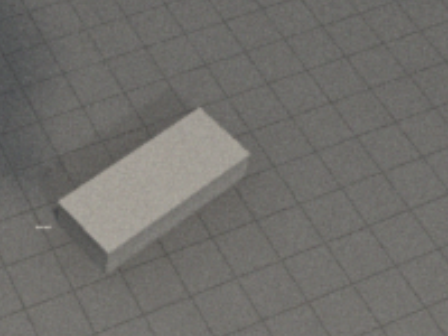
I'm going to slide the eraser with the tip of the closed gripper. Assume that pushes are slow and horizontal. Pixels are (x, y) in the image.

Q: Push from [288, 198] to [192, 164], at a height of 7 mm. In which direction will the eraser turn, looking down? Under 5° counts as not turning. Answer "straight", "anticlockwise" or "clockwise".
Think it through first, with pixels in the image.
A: In the image, it goes mostly left.
The center of mass is at [154, 188].
The push's line passes above the center of mass.
Pushing left, above the center of mass, turns it counterclockwise.
Answer: anticlockwise
